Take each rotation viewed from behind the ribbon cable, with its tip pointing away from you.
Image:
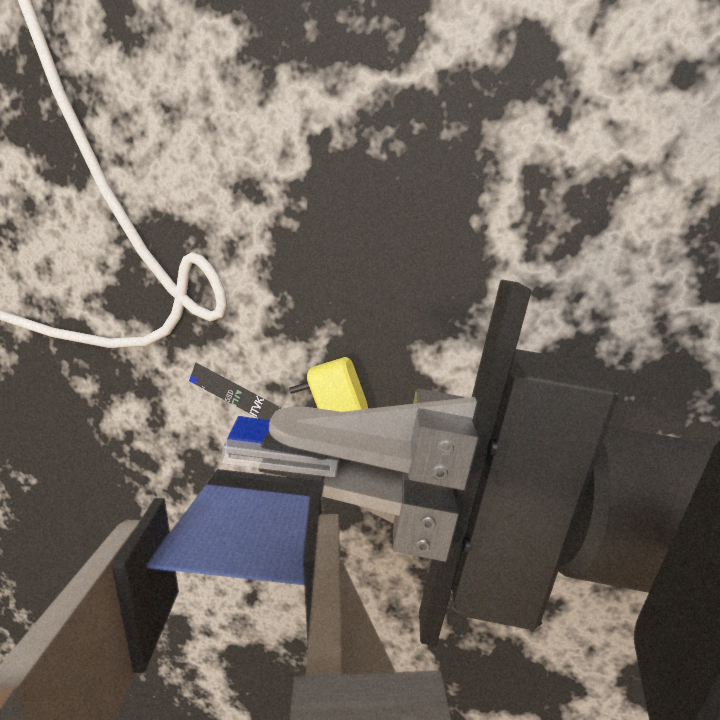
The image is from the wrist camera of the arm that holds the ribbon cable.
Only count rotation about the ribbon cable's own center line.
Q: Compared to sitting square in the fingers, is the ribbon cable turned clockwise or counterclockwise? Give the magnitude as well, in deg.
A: clockwise, 8 degrees
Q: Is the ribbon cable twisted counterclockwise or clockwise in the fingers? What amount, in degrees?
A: clockwise, 8 degrees
